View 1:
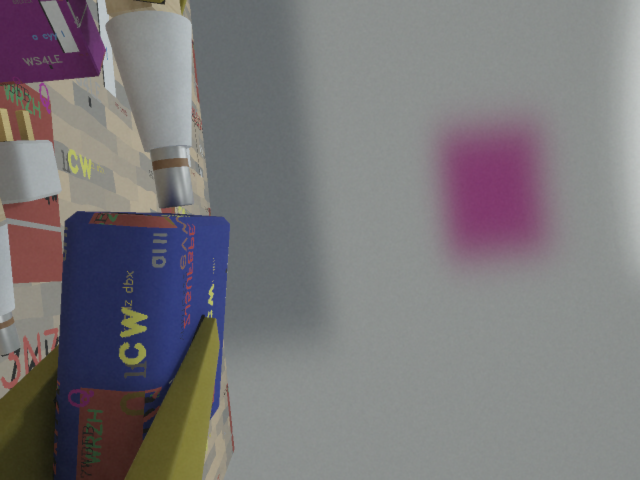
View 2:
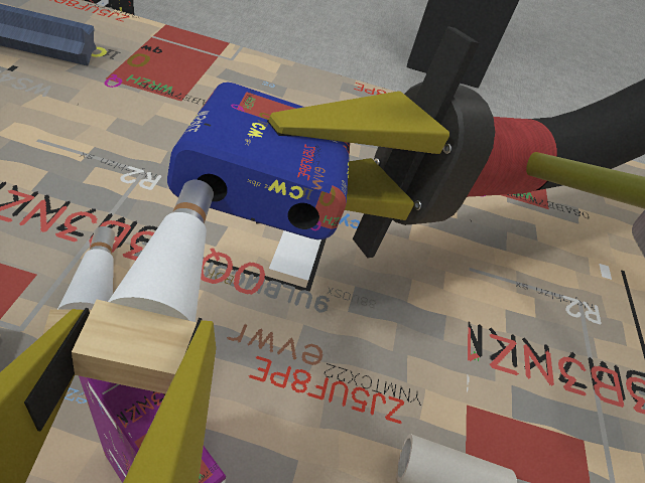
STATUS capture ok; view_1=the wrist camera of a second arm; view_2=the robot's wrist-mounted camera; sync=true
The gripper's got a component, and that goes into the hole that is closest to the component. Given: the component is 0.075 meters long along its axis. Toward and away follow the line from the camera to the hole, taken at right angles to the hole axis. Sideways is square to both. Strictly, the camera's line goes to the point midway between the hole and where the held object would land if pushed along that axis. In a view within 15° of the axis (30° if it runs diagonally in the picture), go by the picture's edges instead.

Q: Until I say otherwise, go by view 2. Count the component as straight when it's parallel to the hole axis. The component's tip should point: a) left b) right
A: b

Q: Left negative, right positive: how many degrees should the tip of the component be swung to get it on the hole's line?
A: 5.0°

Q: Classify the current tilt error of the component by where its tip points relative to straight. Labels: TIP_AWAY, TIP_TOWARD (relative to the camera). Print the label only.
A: TIP_TOWARD

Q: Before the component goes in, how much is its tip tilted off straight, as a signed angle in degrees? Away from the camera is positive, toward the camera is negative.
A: -10.5°

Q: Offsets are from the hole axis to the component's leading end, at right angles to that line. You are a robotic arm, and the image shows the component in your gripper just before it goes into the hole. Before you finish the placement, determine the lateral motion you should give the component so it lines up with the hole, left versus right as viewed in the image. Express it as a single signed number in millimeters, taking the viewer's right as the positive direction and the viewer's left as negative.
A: +4 mm

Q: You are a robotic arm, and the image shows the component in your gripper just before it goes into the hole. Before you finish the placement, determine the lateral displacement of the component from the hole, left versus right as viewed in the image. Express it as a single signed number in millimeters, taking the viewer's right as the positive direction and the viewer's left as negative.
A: -4 mm

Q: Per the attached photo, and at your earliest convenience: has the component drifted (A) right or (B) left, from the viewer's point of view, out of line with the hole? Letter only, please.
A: B
